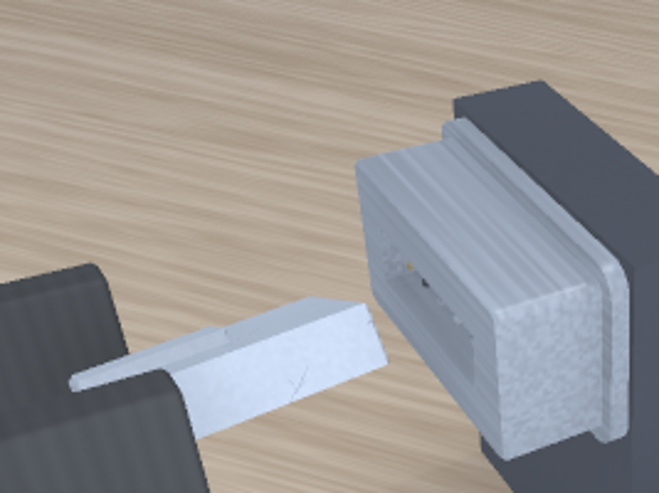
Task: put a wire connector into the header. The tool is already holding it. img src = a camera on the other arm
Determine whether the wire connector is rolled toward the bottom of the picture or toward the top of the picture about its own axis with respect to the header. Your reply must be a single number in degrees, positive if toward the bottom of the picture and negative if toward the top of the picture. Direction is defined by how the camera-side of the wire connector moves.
-29

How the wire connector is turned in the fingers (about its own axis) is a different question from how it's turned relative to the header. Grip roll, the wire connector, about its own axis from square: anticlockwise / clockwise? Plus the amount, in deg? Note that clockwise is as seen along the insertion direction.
19° anticlockwise

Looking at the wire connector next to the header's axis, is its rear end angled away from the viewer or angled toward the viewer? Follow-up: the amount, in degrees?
1° away

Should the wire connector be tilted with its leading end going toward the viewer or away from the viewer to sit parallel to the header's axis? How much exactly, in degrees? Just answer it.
1° away

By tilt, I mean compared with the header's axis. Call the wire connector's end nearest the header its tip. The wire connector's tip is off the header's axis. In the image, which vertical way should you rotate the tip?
Down

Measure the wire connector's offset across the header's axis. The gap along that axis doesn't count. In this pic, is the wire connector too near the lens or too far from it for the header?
Too far

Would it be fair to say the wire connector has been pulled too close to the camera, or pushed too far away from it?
pushed
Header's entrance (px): [425, 305]
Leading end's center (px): [348, 327]
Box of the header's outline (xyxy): [378, 225, 476, 391]
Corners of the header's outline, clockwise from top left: [378, 225], [472, 335], [476, 391], [385, 280]
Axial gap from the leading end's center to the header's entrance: 0.84 cm
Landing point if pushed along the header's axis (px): [420, 306]
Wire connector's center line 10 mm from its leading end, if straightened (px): [257, 354]
